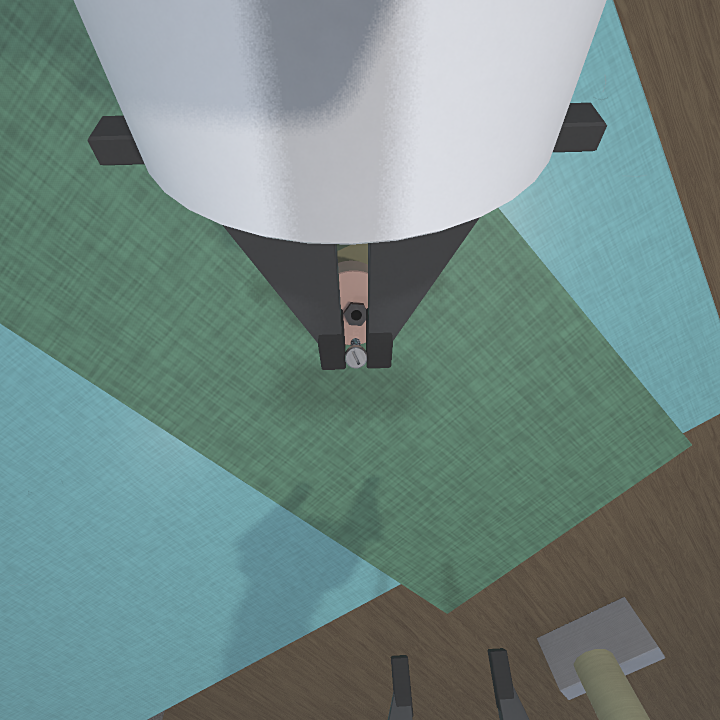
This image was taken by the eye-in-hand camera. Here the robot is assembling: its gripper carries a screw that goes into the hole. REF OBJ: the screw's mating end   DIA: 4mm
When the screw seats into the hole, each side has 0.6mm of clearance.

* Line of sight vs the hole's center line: 19°
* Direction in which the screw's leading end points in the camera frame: [-0.02, -0.24, 0.97]
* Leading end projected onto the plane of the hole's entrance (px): [351, 316]
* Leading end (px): [355, 342]
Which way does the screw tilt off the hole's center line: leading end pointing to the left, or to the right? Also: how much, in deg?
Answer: 1° right
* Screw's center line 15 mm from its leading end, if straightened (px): [358, 358]
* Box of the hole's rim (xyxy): [350, 309, 361, 320]
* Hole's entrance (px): [356, 315]
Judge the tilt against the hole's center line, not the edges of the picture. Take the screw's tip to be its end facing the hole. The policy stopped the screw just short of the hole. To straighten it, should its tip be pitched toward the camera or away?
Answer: Its tip should be pitched toward the camera.
